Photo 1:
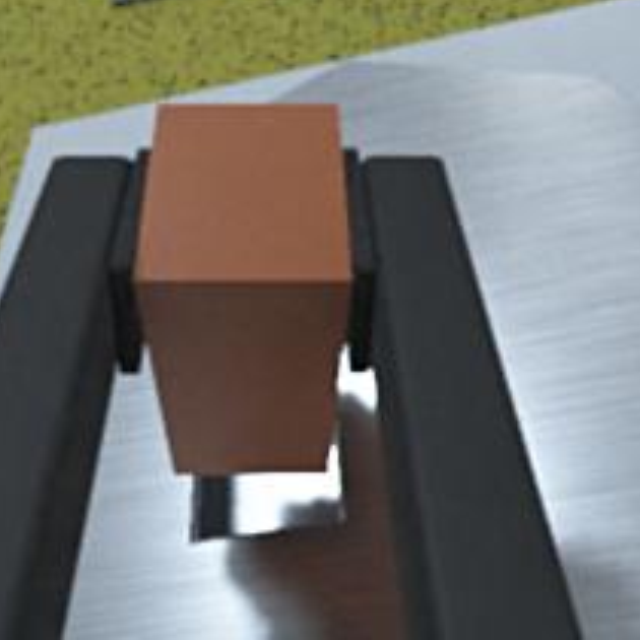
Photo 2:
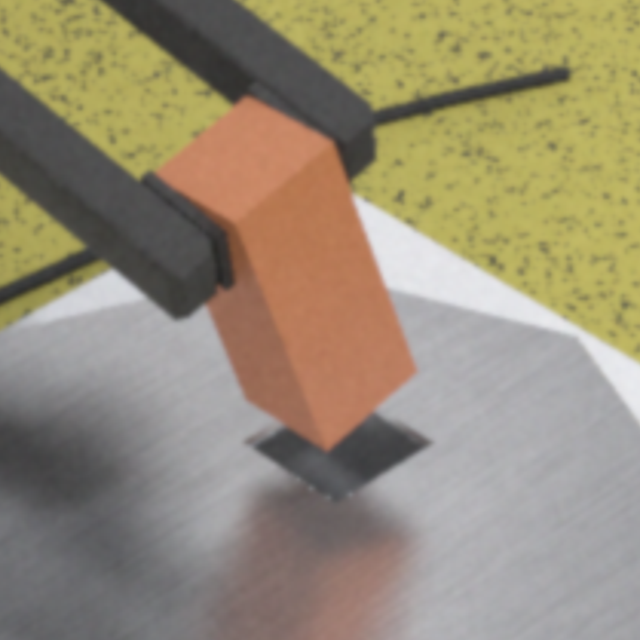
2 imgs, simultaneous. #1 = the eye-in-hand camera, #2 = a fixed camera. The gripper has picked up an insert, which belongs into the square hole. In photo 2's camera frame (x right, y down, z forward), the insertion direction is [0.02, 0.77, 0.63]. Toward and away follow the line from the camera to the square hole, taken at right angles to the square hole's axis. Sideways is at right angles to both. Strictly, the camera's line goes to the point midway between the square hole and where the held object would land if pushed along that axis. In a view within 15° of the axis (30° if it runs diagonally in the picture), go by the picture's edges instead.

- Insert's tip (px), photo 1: (253, 391)
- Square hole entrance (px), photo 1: (264, 445)
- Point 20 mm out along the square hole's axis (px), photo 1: (225, 378)
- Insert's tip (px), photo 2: (331, 386)
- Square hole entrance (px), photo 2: (338, 442)
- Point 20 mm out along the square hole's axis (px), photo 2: (336, 348)
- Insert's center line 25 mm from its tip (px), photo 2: (289, 280)
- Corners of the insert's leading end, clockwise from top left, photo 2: (245, 400), (335, 323), (418, 372), (326, 451)
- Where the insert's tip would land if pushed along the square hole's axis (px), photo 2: (332, 450)
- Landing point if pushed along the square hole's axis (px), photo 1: (278, 436)

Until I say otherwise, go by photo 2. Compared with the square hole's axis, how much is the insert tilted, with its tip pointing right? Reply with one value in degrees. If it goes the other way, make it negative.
15

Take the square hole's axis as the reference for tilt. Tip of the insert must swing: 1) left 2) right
1

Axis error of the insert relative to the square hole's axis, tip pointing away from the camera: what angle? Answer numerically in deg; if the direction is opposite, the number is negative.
6

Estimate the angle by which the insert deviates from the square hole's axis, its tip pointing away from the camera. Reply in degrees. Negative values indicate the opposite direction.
6

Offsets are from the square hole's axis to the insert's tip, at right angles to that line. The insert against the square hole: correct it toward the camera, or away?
away

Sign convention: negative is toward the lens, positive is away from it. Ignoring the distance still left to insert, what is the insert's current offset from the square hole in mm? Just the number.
-2.2
